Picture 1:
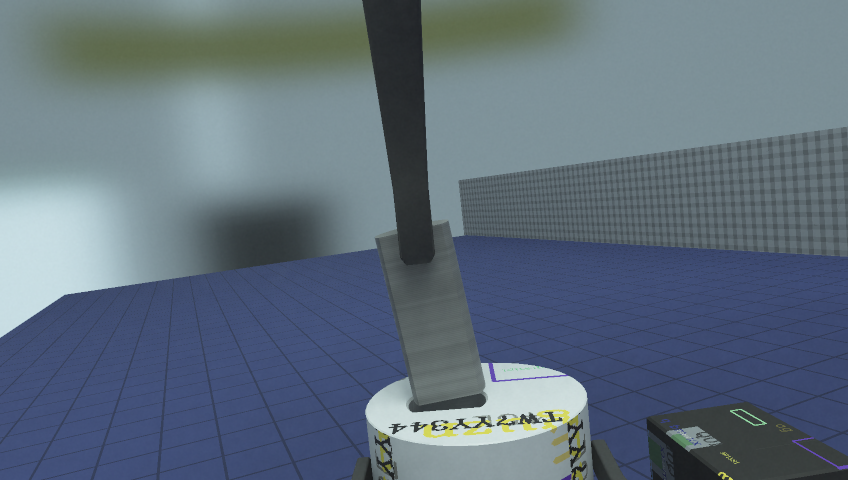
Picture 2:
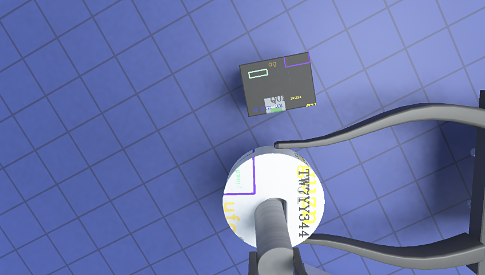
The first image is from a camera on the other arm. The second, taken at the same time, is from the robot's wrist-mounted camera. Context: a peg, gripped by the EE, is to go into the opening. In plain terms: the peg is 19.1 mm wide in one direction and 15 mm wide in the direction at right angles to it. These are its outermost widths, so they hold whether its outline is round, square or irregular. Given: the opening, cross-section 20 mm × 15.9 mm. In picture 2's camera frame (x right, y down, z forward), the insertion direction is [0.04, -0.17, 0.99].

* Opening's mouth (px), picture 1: (446, 400)
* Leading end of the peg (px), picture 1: (449, 391)
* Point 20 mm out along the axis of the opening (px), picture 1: (439, 323)
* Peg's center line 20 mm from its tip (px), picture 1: (432, 318)
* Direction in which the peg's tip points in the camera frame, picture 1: [0.23, 0.97, 0.11]
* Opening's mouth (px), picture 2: (276, 215)
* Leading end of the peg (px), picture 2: (271, 215)
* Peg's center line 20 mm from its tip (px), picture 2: (274, 235)
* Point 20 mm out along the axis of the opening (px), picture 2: (278, 231)
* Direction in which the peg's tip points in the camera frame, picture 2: [0.00, -0.29, 0.96]
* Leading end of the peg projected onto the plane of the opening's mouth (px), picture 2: (271, 214)
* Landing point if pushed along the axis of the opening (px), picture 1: (450, 396)
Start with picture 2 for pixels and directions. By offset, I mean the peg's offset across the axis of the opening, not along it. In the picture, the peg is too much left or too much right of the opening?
Too much left
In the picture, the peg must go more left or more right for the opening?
More right
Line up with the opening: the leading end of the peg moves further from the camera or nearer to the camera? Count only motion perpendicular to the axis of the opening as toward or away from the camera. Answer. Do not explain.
Further
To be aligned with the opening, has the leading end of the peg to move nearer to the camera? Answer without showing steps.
No
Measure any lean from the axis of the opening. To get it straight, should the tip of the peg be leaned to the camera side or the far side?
Lean it 7° to the far side.
